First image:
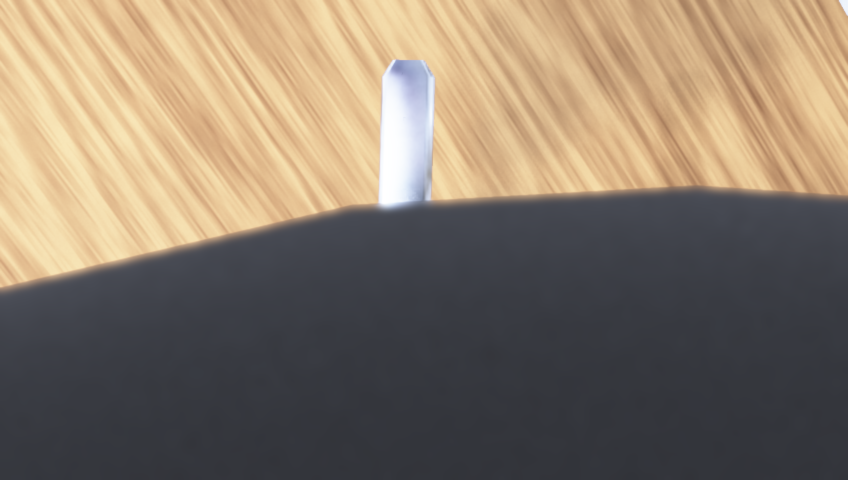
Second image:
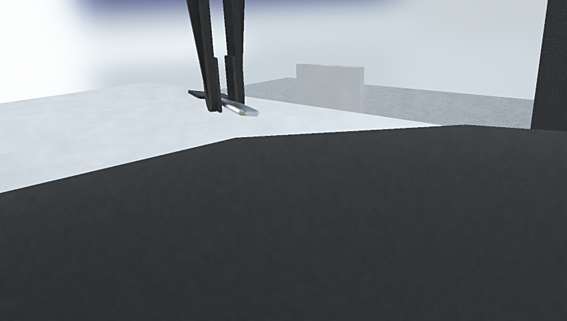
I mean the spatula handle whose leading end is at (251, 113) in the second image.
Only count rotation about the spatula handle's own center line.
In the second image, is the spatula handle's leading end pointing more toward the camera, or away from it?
toward
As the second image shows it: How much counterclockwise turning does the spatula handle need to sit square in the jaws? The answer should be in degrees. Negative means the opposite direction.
11
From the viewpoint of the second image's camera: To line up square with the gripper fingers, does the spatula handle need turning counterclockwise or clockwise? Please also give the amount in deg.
11° counterclockwise
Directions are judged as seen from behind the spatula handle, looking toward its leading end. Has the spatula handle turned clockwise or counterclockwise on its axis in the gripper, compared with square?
counterclockwise
